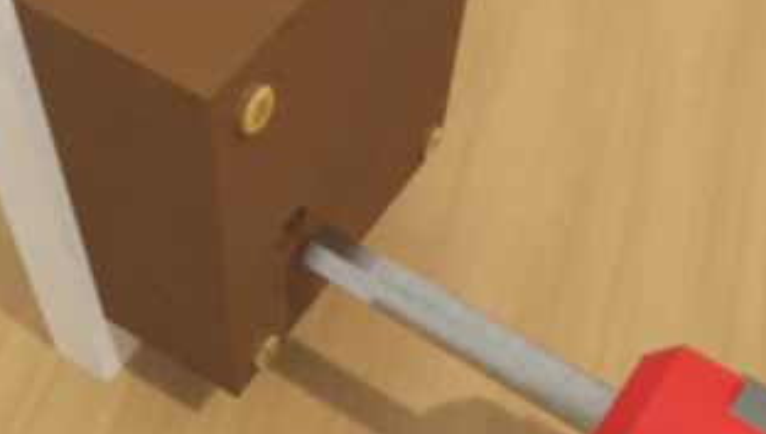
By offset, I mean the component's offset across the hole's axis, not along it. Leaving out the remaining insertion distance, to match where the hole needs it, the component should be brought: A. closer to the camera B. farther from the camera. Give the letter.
A
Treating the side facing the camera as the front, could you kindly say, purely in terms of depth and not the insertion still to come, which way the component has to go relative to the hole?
Toward the front
